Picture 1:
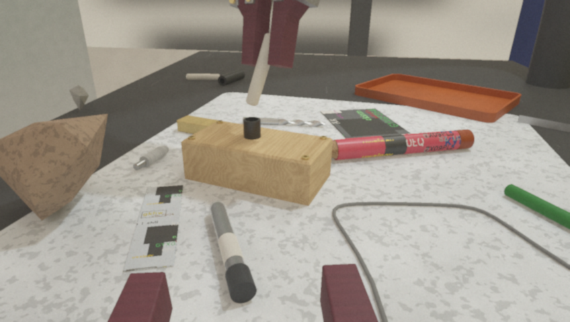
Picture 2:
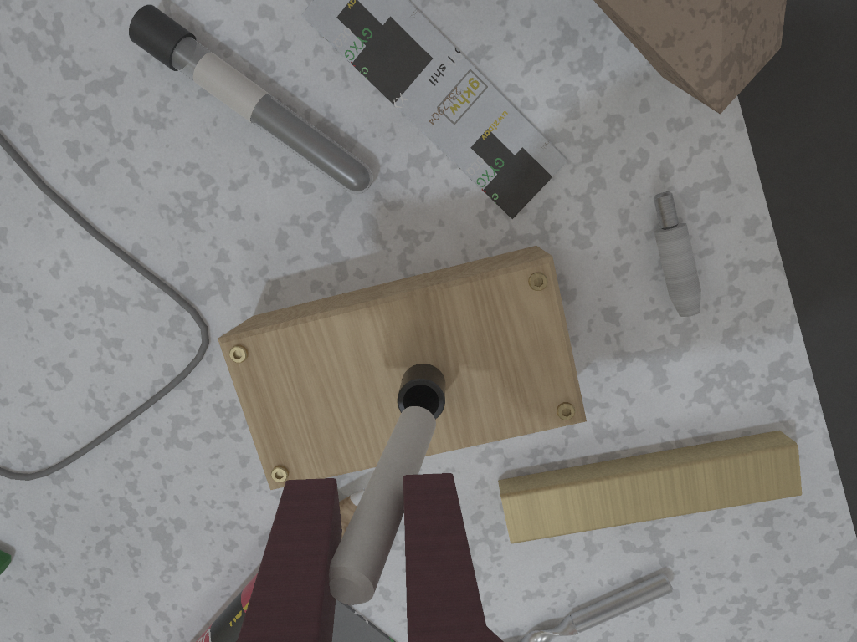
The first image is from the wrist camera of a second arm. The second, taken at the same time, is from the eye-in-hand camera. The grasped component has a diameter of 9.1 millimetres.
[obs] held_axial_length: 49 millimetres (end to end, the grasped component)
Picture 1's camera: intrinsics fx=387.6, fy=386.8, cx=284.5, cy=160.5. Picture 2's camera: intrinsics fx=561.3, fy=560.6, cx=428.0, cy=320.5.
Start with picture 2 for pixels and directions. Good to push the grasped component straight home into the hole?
No. Tilt the grasped component's rear end 10 deg right and 15 deg toward the camera, pivoting on its tip. Then push it straight in.
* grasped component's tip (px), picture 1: [251, 104]
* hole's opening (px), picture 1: [251, 119]
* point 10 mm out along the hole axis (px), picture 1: [251, 105]
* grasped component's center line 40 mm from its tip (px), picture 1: [267, 48]
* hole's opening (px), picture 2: [421, 401]
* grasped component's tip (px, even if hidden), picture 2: [419, 418]
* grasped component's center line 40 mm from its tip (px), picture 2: [364, 547]
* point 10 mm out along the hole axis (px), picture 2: [418, 416]
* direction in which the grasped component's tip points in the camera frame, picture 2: [0.24, -0.44, 0.87]
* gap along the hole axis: 0.0110 m
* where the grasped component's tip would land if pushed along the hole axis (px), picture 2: [421, 401]
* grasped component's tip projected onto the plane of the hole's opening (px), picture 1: [251, 119]
